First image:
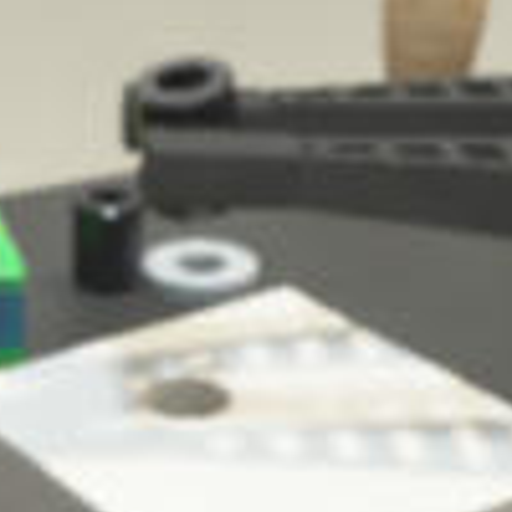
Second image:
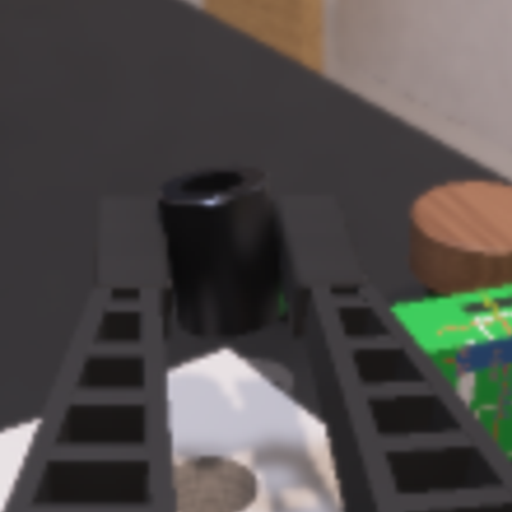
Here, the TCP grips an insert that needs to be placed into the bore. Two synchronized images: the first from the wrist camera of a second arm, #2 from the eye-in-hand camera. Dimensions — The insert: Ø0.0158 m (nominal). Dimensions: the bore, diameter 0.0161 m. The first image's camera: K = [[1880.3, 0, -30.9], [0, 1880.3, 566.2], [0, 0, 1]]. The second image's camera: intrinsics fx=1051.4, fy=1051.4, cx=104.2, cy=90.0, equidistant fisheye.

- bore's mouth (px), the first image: (186, 398)
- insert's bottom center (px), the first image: (195, 196)
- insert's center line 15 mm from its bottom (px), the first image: (186, 110)
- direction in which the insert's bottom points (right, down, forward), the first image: [0.17, 0.76, 0.63]
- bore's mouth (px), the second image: (209, 487)
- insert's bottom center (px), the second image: (231, 313)
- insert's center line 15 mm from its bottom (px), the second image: (217, 218)
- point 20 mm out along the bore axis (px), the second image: (209, 391)
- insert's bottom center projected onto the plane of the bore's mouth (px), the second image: (229, 488)
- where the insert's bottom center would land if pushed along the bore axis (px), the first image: (186, 389)

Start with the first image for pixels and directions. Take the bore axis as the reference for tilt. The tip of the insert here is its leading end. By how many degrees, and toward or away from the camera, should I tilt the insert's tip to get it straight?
8 degrees, toward the camera.

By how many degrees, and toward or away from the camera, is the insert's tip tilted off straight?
8 degrees, away from the camera.

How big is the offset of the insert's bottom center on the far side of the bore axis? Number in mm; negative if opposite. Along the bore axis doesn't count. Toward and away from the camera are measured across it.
3.3

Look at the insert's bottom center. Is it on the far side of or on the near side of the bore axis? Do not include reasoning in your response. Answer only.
far side
